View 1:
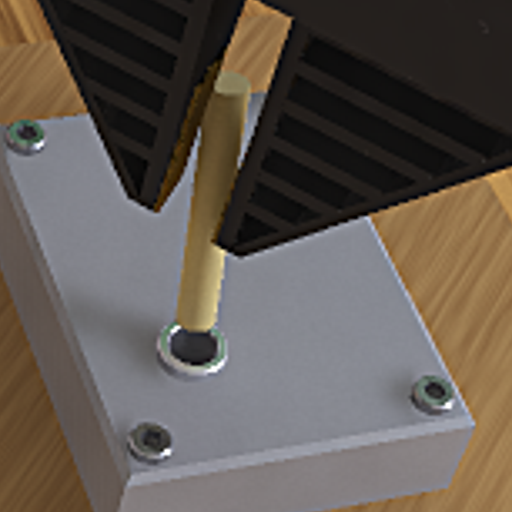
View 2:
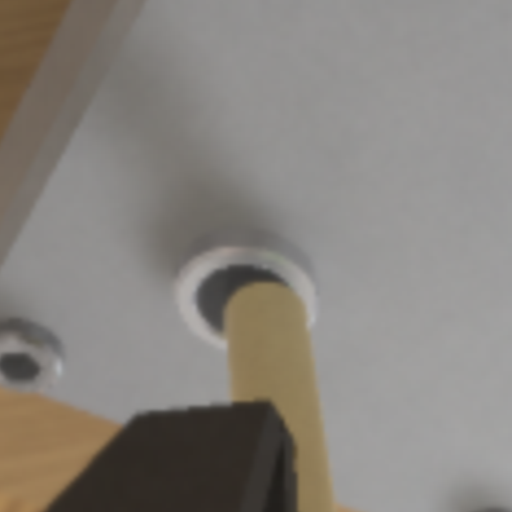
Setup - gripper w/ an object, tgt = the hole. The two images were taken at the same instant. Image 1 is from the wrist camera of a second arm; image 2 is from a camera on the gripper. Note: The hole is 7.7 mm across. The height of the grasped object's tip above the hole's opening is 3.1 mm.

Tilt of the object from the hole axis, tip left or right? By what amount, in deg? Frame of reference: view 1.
right, 6 degrees
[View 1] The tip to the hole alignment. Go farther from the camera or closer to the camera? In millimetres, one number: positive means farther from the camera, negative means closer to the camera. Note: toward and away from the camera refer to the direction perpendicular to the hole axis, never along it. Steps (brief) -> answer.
View 1: tip at [195, 318], hole at [193, 344]
View 2: tip at [266, 317], hole at [245, 305]
Let g be the gap along the axis, d the offset away from view 1's camera, and s the offset to the right in view 1
s ≈ -0.8 mm
In view 1 it looks 3.9 mm out along the axis: 0.66 g + 0.75 d = 3.9
In view 2 it looks 0.7 mm out along the axis: 0.69 g - 0.41 d + 0.6 s = 0.7
Solving: g = 3.2 mm, d = 2.4 mm
Answer: -2.4
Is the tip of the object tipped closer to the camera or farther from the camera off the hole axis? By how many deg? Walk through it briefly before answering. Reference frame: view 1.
Tip at [195, 318]
30 mm back along its center line: [218, 155]
If it were straight, that would be at [232, 182]
The difference has a component of 25.3 px farther from the camera
At about 4.95 px/mm, that's 25.3 / 4.95 = 5.1 mm
Its tail end leans asin(5.1 / 30) = 10° that way, so its tip points closer to the camera
Answer: closer, 10 degrees
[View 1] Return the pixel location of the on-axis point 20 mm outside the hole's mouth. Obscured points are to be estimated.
[217, 257]
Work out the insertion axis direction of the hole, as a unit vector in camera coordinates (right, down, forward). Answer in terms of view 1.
[-0.12, 0.60, 0.79]
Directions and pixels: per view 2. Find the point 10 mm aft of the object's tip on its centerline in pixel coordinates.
[275, 399]
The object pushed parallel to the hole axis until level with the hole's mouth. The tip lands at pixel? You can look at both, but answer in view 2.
[267, 288]
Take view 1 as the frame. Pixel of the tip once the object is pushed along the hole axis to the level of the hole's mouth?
[191, 332]
